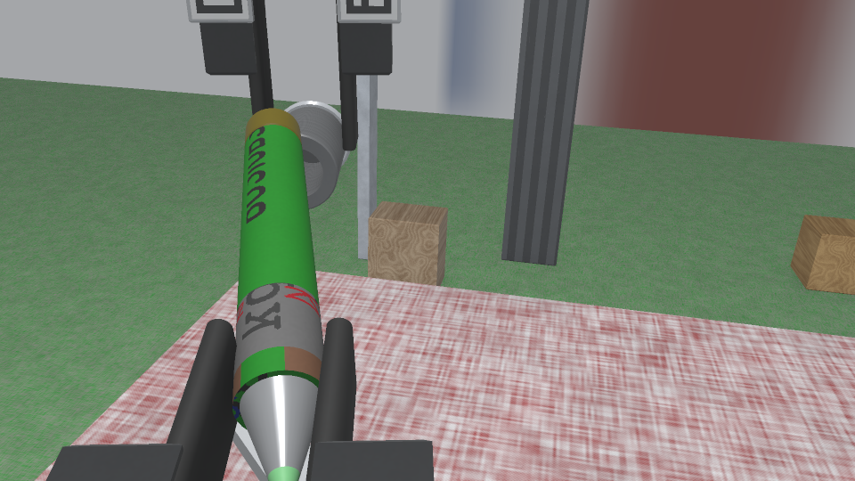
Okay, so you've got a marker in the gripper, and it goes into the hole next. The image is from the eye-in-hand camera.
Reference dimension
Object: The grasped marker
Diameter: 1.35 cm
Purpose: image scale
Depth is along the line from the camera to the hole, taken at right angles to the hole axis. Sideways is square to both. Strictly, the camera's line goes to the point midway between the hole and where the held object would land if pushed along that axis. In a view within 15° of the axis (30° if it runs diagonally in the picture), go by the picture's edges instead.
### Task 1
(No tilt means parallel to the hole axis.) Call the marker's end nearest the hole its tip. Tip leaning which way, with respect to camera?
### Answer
Toward the camera.
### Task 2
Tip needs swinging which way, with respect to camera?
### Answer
Away from the camera.
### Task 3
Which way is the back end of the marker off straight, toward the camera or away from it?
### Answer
Away from the camera, by 4°.
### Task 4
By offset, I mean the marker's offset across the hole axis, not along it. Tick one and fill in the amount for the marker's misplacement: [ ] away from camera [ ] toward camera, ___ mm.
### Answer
Toward camera, 9 mm
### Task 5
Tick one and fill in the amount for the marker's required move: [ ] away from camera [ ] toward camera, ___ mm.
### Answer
Away from camera, 9 mm
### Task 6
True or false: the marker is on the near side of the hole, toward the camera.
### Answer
True
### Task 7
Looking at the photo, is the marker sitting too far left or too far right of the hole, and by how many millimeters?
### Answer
Too far left, 10 mm
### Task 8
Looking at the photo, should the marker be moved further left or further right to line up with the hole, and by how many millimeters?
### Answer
Further right, 10 mm
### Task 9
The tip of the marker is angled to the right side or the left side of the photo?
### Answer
It is angled to the left side.
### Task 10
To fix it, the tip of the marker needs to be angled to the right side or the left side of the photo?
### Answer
It needs to be angled to the right side.
